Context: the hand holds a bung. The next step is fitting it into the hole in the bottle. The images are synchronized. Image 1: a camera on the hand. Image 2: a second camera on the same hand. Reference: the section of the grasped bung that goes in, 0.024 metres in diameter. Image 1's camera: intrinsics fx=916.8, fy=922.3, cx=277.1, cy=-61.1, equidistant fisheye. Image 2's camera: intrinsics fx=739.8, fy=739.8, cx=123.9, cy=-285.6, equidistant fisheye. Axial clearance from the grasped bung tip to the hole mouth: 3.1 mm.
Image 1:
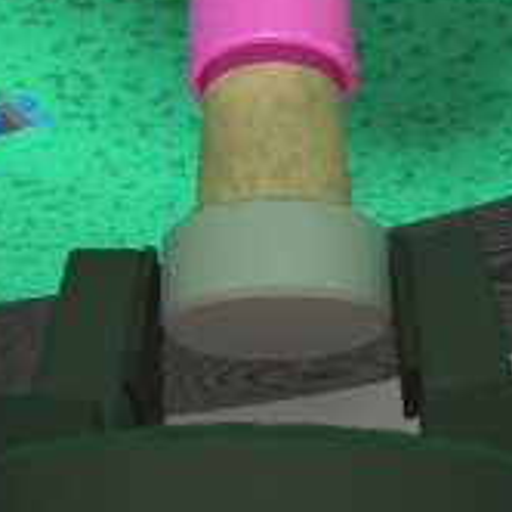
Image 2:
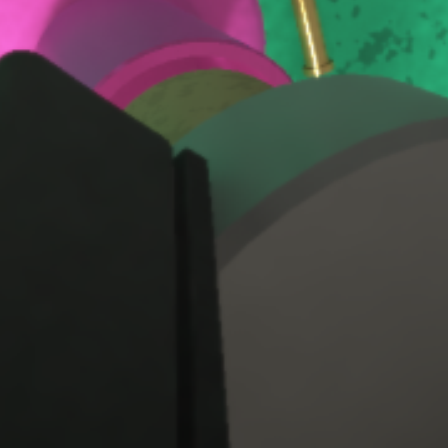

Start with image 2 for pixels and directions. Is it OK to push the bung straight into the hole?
Yes. It's lined up and straight, so guide it straight in.
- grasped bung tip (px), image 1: [272, 101]
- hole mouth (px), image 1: [271, 84]
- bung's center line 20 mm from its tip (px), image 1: [274, 212]
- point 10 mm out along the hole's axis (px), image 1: [272, 137]
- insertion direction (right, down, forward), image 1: [-0.02, -0.75, 0.66]
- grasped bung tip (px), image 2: [203, 169]
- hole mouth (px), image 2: [193, 160]
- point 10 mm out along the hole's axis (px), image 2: [224, 194]
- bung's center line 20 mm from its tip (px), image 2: [279, 249]
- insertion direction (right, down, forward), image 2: [-0.21, 0.22, 0.95]
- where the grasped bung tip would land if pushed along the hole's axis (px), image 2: [194, 159]
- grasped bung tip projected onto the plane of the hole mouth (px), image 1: [271, 85]
